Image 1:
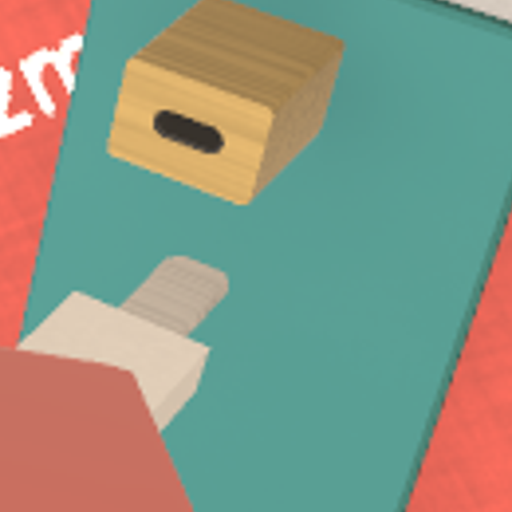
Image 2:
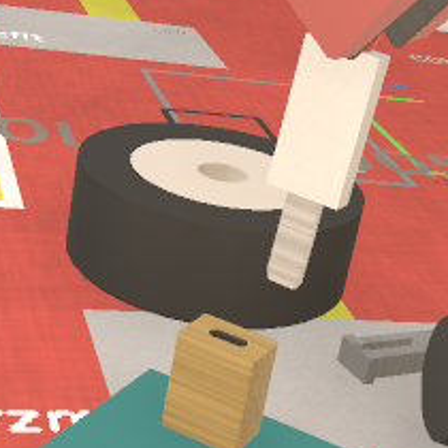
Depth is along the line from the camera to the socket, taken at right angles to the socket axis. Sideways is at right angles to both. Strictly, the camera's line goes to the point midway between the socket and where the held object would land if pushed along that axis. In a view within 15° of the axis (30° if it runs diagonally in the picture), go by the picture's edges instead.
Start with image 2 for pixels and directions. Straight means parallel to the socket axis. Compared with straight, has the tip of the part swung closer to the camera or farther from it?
closer
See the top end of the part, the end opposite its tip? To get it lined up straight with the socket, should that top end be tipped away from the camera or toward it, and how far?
Toward the camera, 2.5 degrees.
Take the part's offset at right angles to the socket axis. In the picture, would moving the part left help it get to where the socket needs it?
Yes
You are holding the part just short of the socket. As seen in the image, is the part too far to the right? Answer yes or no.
Yes
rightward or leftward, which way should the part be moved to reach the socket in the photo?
leftward
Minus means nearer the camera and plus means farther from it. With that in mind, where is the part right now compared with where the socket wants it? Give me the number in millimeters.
-5.9 mm
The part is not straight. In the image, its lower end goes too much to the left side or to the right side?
left
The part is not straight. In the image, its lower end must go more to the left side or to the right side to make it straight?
right
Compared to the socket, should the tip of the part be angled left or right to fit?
Right.
